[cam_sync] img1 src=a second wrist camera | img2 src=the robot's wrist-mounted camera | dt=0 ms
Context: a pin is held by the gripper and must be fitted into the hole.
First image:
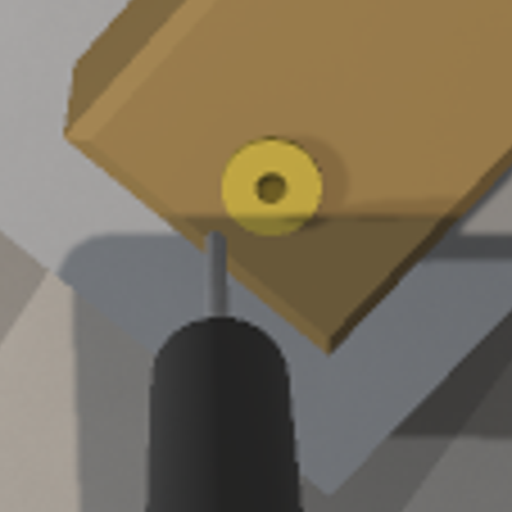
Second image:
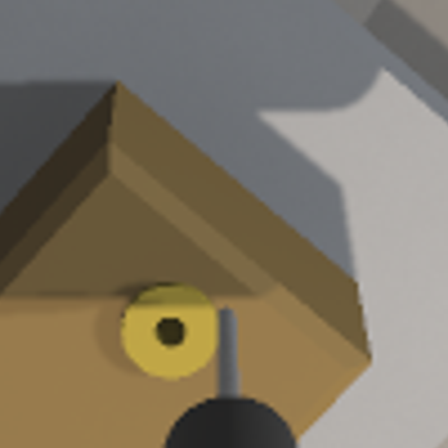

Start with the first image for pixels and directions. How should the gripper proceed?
Shift the pin 5.4 mm to the right and 2.8 mm toward the viewer. Then guide it straight in.
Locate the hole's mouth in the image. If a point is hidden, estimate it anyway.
(271, 188)
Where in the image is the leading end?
(215, 231)
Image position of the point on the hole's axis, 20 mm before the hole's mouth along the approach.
(279, 262)
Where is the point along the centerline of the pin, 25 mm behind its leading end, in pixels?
(218, 327)
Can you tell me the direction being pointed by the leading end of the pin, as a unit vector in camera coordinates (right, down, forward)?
[0.01, -0.29, 0.96]
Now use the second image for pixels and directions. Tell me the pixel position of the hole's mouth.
(170, 332)
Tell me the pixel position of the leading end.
(226, 308)
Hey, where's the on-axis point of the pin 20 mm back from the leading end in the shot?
(228, 383)
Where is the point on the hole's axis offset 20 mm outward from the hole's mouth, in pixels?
(167, 405)
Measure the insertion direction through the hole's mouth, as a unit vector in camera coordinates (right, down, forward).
[0.01, -0.28, 0.96]
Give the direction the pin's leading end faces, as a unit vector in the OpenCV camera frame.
[0.01, -0.29, 0.96]
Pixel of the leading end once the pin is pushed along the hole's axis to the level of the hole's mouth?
(225, 299)
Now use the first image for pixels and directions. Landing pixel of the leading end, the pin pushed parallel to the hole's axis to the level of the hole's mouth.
(214, 221)
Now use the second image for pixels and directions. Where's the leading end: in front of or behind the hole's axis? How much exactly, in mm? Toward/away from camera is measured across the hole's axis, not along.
3.3 mm in front
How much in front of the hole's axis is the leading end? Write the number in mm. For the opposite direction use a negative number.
3.3
